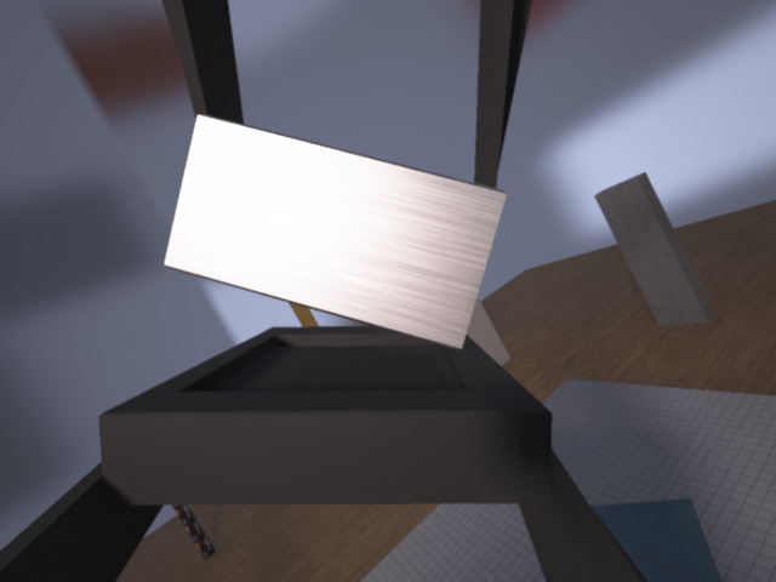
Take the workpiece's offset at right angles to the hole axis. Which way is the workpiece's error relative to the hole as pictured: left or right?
Left
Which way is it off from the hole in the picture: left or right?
Left
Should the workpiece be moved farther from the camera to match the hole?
Yes
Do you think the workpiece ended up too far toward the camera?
Yes
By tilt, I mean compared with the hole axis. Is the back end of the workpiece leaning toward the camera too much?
Yes
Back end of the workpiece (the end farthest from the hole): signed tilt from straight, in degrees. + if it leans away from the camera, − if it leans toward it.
-2°
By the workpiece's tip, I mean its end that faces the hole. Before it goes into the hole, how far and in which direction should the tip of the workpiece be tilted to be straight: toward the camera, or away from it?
2° toward the camera
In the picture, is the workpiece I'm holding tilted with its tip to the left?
Yes
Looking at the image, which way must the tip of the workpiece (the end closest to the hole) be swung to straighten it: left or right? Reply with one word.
right
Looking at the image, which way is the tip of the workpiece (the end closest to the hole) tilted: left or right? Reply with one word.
left
